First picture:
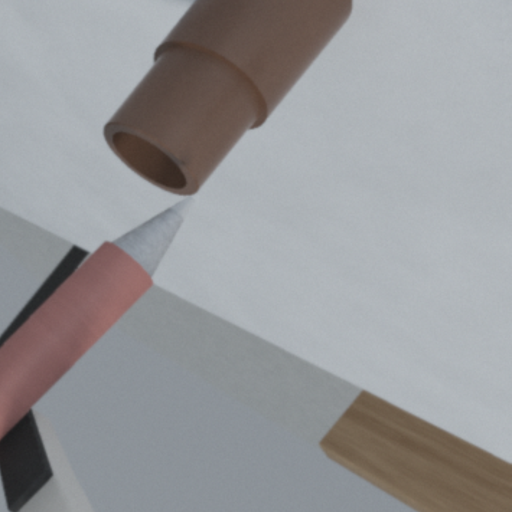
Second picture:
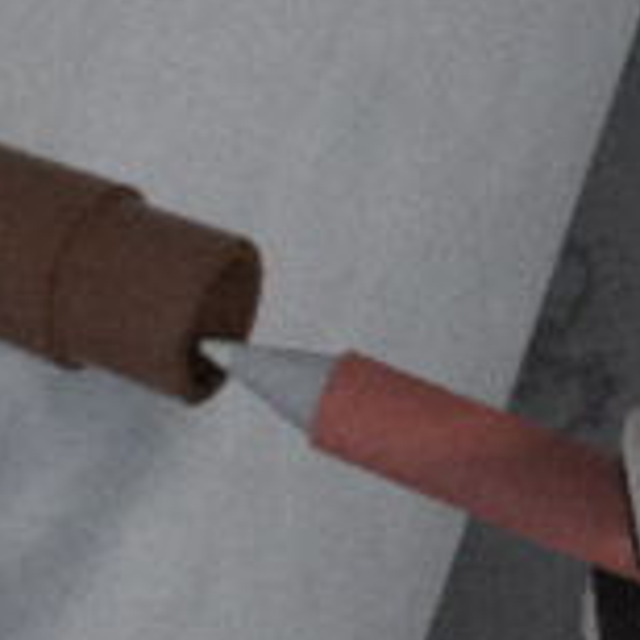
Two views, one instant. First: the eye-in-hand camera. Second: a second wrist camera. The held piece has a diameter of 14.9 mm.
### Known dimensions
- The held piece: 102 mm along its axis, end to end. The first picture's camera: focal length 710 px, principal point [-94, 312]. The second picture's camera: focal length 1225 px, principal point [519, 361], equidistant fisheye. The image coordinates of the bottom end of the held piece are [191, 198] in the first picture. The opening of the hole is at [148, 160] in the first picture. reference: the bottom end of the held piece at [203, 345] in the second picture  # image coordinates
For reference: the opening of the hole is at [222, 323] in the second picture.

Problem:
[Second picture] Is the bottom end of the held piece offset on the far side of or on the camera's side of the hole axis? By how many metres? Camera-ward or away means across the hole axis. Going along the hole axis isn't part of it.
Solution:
Camera's side, 0.0205 m
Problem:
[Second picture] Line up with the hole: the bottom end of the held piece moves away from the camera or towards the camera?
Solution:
Away
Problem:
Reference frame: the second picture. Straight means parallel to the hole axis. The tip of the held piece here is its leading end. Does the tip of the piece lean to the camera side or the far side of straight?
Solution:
It leans to the camera side, by 5°.
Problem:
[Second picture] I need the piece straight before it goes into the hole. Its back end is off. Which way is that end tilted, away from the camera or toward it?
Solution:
Away from the camera.
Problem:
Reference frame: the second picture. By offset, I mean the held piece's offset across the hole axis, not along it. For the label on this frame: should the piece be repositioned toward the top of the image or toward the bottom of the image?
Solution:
Top
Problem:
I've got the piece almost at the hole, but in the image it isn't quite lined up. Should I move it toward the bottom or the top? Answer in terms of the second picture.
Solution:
top
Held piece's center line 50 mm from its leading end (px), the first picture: [38, 354]
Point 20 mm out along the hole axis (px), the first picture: [98, 222]
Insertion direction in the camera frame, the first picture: [0.62, -0.78, -0.03]
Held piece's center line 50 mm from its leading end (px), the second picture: [527, 479]
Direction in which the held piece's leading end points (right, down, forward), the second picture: [-0.93, -0.37, 0.07]
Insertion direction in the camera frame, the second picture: [-0.93, -0.32, 0.15]
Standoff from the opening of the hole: 0.0067 m
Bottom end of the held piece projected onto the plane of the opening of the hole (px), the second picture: [163, 330]
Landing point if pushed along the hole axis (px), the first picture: [210, 175]
